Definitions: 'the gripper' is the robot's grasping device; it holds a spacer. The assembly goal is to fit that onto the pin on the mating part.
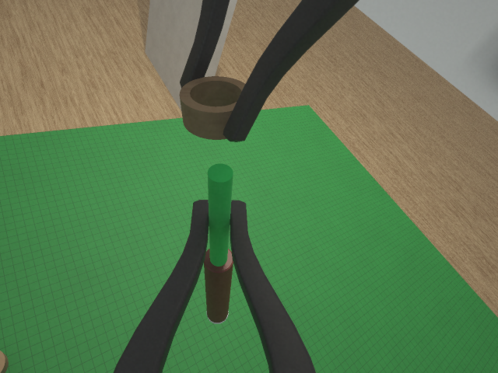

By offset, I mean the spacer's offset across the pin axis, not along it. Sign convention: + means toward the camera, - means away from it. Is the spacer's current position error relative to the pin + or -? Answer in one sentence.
The error is -.
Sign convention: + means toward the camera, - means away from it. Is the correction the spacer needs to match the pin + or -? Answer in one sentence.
The correction is +.
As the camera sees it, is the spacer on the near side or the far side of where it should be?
the far side
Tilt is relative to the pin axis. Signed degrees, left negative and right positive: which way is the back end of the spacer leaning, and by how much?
-2.2°
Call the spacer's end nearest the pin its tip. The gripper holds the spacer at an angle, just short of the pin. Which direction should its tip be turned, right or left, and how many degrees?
Left, 2.2 degrees
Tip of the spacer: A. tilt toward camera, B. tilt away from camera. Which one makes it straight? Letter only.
B
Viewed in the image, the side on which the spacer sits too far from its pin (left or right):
Left
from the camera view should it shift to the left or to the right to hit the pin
to the right
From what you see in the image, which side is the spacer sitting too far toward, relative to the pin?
The left
